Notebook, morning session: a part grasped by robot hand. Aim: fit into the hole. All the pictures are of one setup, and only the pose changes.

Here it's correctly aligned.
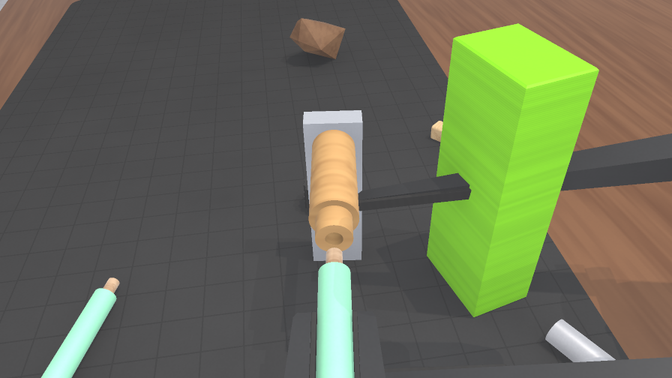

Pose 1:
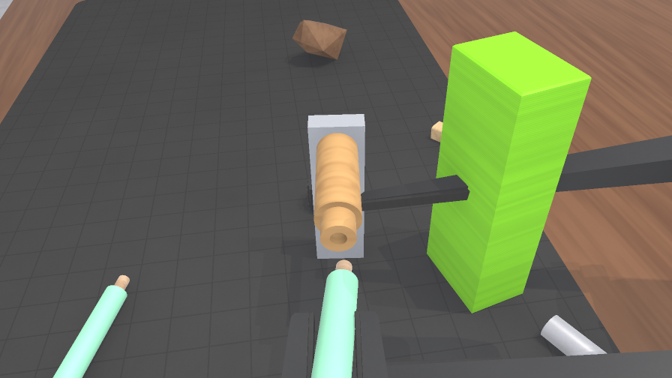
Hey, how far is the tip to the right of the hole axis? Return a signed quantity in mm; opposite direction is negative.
1
